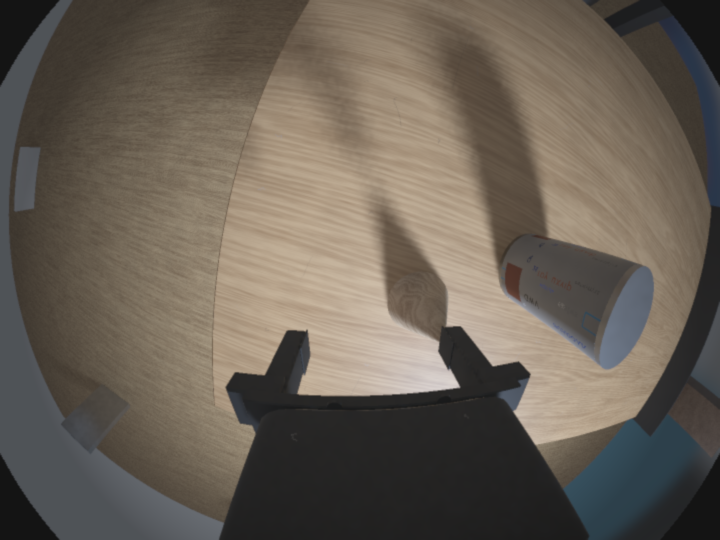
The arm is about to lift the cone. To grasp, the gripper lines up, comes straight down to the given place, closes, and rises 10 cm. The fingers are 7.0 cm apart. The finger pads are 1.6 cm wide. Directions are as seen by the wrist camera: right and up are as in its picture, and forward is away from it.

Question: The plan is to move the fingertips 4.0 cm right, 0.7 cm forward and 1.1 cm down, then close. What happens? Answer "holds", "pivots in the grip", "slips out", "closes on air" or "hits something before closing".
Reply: closes on air

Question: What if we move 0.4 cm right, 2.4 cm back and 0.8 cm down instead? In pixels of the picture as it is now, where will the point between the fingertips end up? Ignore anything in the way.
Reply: (387, 373)

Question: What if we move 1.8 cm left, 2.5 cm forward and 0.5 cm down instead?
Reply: (344, 339)

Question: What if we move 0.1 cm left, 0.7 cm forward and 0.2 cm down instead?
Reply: (373, 342)

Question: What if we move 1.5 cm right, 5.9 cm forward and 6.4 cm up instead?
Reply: (391, 235)
